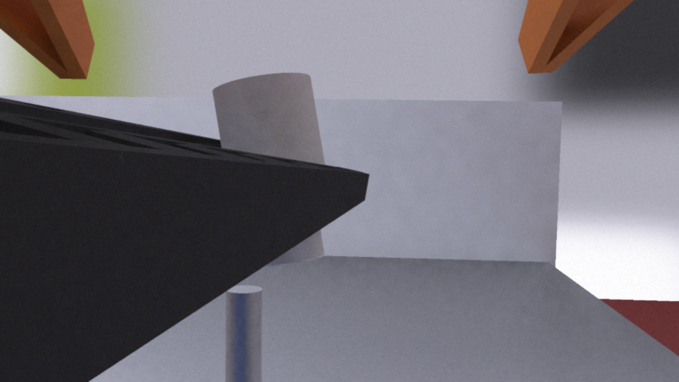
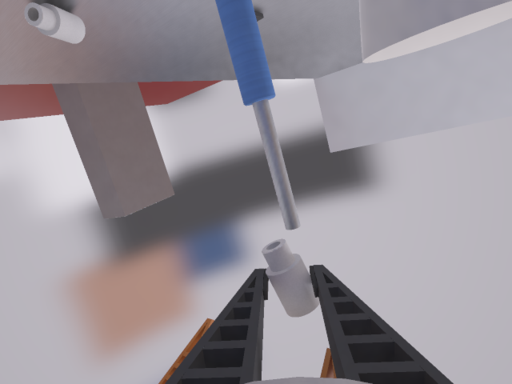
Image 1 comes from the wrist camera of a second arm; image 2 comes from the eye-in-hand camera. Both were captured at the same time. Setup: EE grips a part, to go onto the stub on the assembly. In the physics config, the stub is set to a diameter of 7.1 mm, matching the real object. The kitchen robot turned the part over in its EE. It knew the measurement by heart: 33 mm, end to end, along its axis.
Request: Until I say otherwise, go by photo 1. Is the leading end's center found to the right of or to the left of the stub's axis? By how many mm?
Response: 9 mm right
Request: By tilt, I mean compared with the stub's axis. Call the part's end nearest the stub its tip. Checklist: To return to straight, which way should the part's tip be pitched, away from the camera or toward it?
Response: The tip should be pitched 6° away from the camera.
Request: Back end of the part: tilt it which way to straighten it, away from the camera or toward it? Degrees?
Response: Toward the camera, 6°
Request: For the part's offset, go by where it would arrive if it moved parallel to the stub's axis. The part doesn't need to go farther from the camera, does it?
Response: Yes, it does.
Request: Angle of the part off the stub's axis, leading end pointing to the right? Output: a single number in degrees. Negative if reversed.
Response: 10
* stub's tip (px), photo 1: [244, 289]
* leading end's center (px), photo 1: [291, 261]
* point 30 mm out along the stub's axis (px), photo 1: [245, 135]
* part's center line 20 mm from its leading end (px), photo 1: [273, 155]
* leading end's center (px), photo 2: [273, 245]
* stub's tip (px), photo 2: [293, 226]
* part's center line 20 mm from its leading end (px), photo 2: [291, 281]
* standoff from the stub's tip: 7 mm
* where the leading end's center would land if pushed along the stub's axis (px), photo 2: [269, 232]
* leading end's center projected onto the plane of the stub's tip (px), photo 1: [290, 296]
